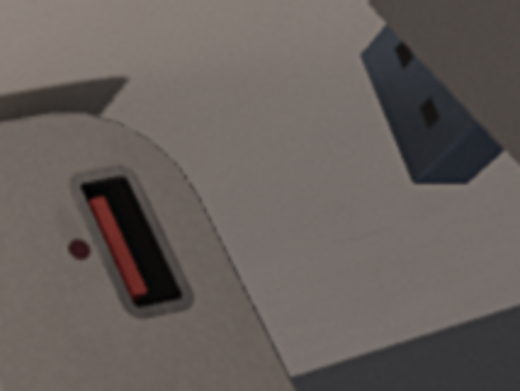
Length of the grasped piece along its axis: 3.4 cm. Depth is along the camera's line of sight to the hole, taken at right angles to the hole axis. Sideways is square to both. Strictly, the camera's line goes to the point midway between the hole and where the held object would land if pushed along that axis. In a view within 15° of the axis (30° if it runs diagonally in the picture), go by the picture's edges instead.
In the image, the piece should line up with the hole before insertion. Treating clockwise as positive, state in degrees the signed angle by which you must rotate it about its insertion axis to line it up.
-12°

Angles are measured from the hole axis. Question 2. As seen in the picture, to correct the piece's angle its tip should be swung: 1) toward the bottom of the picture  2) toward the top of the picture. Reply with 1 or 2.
2

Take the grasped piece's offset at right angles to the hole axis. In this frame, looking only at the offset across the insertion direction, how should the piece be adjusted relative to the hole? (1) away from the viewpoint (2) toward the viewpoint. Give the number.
2

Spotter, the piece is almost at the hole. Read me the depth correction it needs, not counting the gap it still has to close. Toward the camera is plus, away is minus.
+11.1 mm

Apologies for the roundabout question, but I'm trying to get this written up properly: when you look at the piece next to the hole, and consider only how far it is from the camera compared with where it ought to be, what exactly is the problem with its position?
It's too far from the camera
